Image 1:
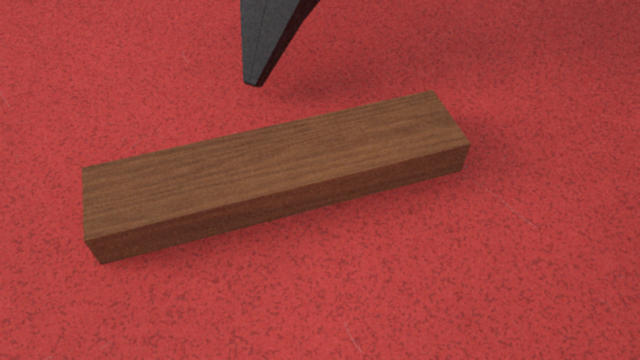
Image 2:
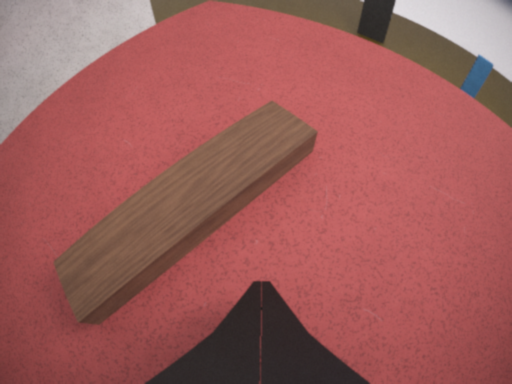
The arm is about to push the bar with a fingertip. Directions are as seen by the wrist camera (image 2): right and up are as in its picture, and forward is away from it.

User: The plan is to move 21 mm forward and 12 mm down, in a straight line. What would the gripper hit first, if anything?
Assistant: The table

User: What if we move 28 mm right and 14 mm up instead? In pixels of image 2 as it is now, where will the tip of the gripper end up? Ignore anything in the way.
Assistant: [322, 258]
